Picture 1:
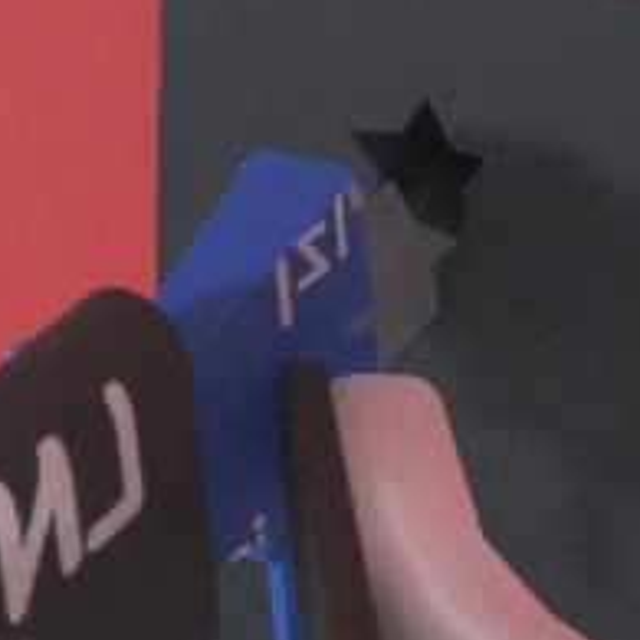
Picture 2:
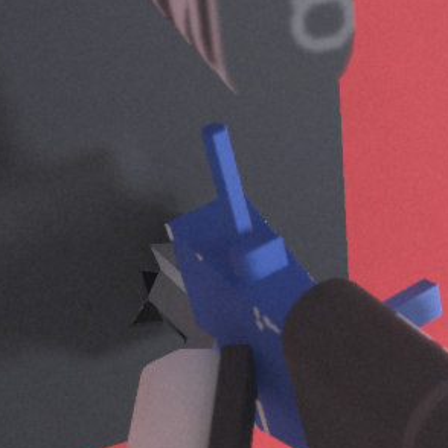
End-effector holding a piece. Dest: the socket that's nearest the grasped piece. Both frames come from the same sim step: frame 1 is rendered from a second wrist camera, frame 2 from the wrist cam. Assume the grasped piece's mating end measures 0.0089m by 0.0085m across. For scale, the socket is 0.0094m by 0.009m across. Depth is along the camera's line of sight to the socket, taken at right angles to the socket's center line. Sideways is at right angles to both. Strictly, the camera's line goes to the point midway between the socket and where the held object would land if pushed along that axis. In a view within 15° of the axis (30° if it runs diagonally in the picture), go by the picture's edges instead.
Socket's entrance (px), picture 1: (422, 172)
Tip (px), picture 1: (397, 245)
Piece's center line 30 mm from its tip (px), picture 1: (106, 516)
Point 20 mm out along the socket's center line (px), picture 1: (300, 348)
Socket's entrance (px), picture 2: (177, 299)
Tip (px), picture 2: (185, 263)
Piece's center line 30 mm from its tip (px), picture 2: (371, 427)
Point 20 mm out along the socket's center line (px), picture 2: (248, 420)
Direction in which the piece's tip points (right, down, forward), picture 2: [-0.59, -0.43, 0.69]
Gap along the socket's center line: 1.4 mm
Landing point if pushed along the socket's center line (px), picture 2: (180, 256)
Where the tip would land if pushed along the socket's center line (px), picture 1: (405, 233)
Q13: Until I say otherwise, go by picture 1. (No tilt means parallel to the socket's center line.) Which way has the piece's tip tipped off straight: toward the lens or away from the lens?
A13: Toward the lens, by 6°.
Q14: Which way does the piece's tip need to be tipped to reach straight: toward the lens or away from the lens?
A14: Away from the lens, by 6°.
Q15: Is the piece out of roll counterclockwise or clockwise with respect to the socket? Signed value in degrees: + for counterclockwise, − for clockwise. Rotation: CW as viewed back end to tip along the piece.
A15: +8
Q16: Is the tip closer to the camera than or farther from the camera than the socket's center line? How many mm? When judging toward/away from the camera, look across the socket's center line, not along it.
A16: Farther, 4.5 mm
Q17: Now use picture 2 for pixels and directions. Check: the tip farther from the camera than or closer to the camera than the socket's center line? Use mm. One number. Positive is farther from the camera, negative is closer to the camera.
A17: -4.1
